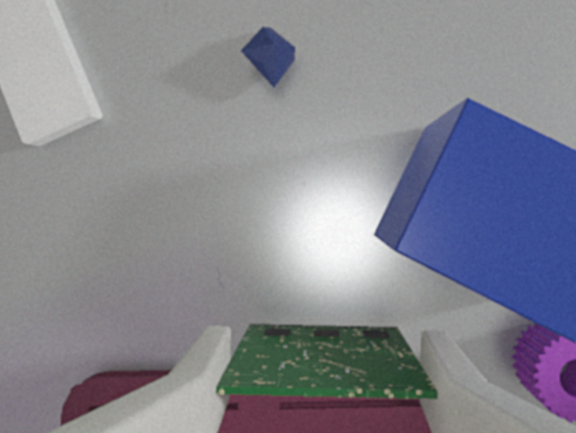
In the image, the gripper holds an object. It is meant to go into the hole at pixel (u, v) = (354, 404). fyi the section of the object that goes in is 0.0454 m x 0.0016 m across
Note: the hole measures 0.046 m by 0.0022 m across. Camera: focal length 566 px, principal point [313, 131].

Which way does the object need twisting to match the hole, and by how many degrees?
Counterclockwise, 2.5°
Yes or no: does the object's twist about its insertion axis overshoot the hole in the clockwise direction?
Yes
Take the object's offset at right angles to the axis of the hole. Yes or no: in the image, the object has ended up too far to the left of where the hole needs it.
Yes
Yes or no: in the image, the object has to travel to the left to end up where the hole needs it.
No
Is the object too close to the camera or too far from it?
Too close
